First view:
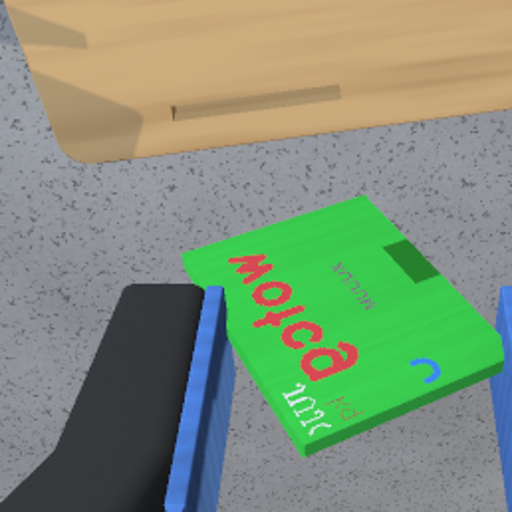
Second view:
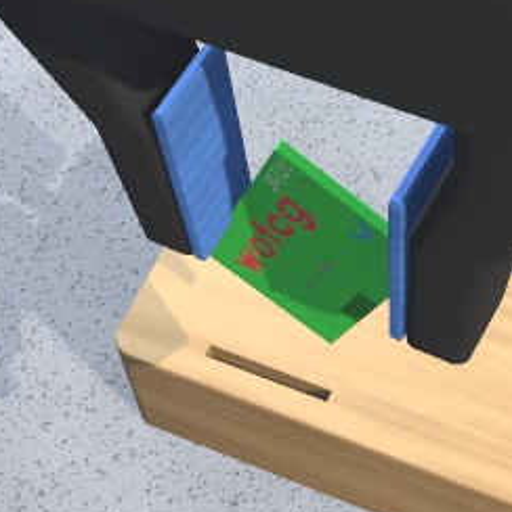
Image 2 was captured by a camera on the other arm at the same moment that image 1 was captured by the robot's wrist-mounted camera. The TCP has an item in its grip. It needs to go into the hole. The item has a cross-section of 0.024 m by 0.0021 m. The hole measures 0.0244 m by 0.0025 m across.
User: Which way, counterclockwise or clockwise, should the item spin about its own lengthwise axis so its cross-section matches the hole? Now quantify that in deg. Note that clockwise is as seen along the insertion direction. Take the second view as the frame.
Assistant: 5° counterclockwise
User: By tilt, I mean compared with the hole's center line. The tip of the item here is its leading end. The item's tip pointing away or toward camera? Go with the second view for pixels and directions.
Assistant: away
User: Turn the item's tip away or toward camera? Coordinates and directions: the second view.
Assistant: toward
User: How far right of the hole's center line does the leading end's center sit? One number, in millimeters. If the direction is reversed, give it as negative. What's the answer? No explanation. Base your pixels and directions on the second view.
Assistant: 2
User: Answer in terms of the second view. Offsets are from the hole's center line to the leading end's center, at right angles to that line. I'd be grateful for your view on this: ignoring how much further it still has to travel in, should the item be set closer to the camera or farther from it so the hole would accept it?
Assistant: farther
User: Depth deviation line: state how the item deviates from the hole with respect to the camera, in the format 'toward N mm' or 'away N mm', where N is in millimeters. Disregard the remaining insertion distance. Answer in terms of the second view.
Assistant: toward 2 mm
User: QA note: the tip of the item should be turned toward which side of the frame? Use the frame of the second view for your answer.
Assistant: Right
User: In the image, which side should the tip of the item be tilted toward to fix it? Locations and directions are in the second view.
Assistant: Right
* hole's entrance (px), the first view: (256, 102)
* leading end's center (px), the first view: (276, 229)
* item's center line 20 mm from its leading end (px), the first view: (355, 329)
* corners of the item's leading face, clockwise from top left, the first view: (180, 252), (363, 193), (363, 207), (183, 266)
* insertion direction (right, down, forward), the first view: [-0.10, -0.66, 0.75]
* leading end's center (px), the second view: (271, 294)
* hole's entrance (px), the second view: (268, 373)
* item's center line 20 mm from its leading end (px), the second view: (319, 242)
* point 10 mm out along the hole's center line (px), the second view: (265, 346)
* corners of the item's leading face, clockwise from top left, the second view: (211, 242), (336, 334), (330, 344), (204, 252)
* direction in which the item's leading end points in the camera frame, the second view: [-0.36, 0.15, 0.92]
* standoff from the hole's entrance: 29 mm
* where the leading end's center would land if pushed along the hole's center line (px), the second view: (276, 380)
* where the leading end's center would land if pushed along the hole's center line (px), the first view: (271, 105)
